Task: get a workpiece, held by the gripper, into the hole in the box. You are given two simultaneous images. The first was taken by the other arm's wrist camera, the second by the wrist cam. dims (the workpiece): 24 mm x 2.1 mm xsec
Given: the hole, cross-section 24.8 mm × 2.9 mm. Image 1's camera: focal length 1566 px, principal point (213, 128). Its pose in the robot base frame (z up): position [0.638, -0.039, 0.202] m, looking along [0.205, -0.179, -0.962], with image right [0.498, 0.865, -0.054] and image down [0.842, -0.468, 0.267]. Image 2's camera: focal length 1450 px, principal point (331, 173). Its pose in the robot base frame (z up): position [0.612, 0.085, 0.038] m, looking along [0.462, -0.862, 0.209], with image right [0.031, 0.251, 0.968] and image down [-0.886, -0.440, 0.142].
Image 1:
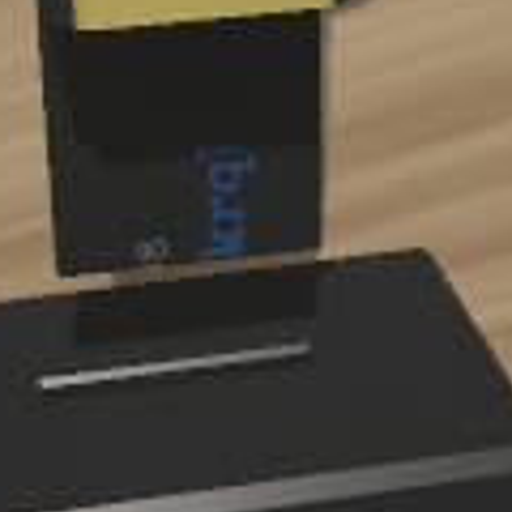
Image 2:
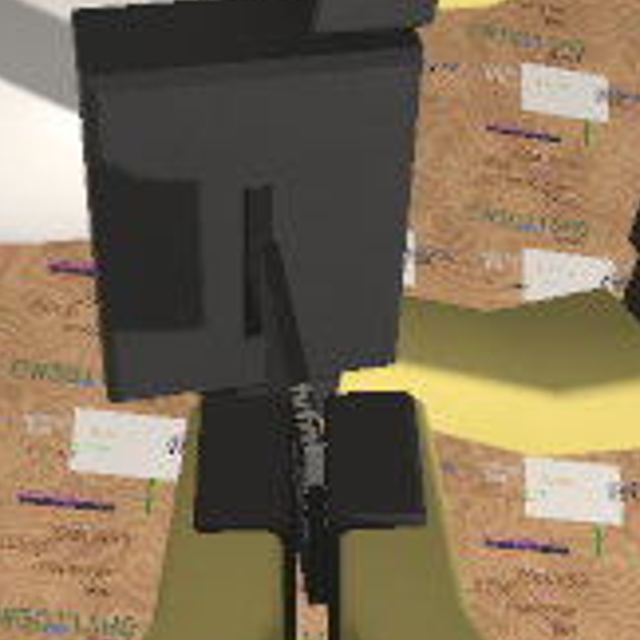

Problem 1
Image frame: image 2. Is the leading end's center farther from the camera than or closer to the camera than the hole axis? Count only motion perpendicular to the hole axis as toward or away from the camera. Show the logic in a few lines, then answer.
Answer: Image 2: leading end at (271, 320), hole at (255, 268)
Image 1: leading end at (189, 259), hole at (178, 372)
Let g be the gap along the axis, d the offset away from image 2's camera, and s the offset to the right in image 2
s ≈ 0.2 mm
In image 2 it looks 6.4 mm out along the axis: 0.68 g + 0.74 d = 6.4
In image 1 it looks 9.9 mm out along the axis: 0.85 g - 0.16 d - 0.51 s = 9.9
Solving: g = 11.4 mm, d = -1.8 mm
Answer: closer
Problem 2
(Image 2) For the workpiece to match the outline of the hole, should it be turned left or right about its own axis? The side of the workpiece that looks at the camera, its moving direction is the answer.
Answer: right
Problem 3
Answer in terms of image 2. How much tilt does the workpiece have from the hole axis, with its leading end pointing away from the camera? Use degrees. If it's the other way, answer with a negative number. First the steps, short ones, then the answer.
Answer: If it were straight, the workpiece would be seen about 45° from end-on
It's seen about 42° from end-on
Its rear end leans 45 - 42 = 3° closer to the camera, so its leading end points farther from the camera
Answer: 3
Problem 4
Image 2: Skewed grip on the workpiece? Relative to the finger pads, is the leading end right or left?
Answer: left
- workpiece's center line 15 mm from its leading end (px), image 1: (183, 102)
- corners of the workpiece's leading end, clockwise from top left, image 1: (55, 269), (316, 240), (322, 249), (58, 279)
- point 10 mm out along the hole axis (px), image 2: (270, 322)
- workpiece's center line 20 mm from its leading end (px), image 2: (298, 444)
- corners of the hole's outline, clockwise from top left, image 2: (244, 191), (268, 189), (266, 338), (244, 341)
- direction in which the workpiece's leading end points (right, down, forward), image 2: [-0.17, -0.58, 0.79]
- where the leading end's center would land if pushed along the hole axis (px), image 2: (254, 257)
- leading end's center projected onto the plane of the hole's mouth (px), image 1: (197, 368)
